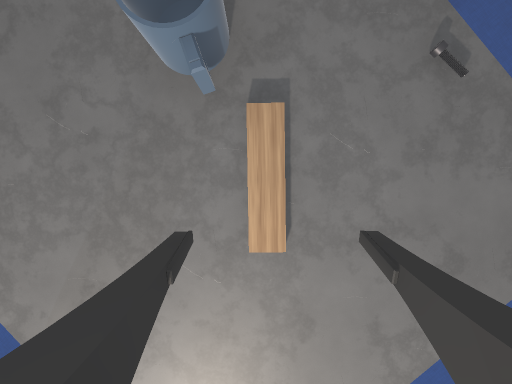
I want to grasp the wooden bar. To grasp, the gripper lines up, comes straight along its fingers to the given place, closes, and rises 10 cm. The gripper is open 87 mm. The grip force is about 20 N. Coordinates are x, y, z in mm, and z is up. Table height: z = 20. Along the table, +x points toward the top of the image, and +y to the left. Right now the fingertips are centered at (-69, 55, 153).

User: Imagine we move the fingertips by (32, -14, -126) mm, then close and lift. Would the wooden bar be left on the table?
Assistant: No.
